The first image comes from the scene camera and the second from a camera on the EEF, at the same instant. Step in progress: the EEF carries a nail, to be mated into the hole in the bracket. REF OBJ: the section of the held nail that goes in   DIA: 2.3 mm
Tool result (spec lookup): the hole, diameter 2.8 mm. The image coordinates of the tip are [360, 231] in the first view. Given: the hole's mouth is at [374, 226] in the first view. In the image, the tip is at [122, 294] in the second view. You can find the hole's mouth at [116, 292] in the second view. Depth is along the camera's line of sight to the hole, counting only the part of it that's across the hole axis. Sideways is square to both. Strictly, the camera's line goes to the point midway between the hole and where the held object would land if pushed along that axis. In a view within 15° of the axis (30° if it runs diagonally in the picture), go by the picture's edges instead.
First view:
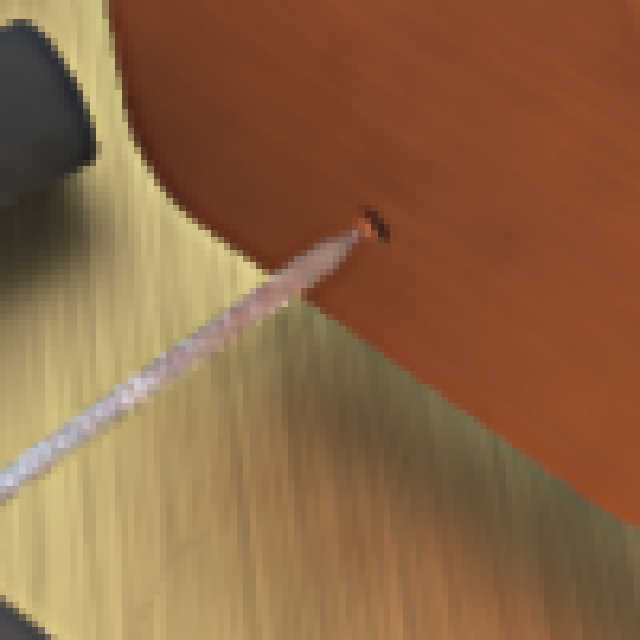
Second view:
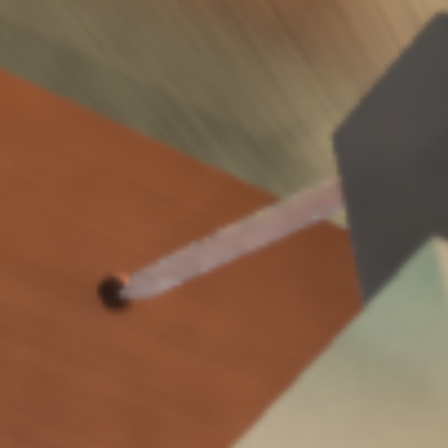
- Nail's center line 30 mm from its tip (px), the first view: [58, 448]
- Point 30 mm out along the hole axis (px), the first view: [73, 442]
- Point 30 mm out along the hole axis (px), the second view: [308, 200]
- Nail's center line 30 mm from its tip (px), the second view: [318, 201]
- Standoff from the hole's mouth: 1.4 mm
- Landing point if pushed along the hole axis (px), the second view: [114, 297]
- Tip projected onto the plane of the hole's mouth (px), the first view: [373, 222]
